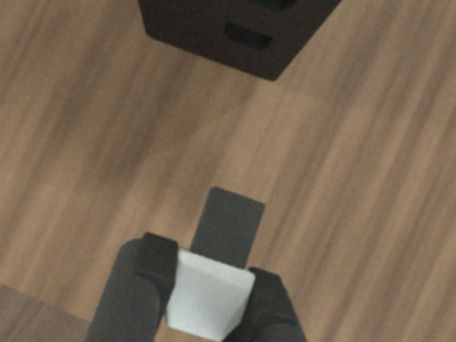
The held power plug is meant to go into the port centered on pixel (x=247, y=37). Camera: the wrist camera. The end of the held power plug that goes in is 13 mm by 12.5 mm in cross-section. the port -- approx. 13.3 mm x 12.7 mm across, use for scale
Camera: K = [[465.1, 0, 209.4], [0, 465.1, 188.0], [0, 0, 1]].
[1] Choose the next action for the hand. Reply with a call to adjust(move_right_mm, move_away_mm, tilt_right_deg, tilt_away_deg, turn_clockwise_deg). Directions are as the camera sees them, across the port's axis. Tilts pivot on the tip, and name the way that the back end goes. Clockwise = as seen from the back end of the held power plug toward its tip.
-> adjust(-10.7, 10.0, 0, 3, -5)
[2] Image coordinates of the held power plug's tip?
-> [235, 195]
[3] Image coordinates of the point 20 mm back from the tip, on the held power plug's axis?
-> [209, 271]
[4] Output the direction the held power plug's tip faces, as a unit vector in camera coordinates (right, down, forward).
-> [0.32, -0.94, 0.08]
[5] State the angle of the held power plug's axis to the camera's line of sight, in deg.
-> 85
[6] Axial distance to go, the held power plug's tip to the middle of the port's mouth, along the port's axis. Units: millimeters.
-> 42.4 mm
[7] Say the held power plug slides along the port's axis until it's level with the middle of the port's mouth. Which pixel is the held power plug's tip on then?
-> [290, 37]
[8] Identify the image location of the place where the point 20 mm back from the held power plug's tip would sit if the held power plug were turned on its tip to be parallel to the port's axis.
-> [209, 271]
